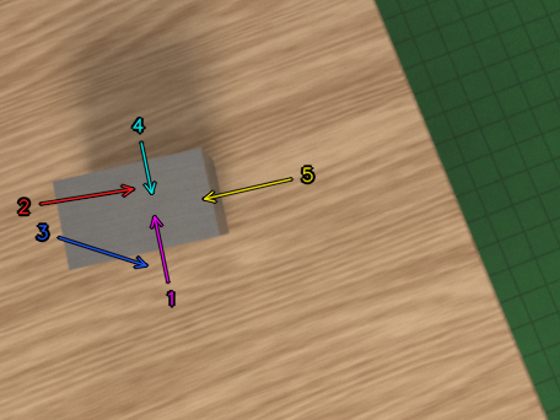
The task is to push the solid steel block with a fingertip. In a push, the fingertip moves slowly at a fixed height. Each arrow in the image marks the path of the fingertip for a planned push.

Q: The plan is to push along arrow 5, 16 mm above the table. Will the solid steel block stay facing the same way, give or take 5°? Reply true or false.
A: true
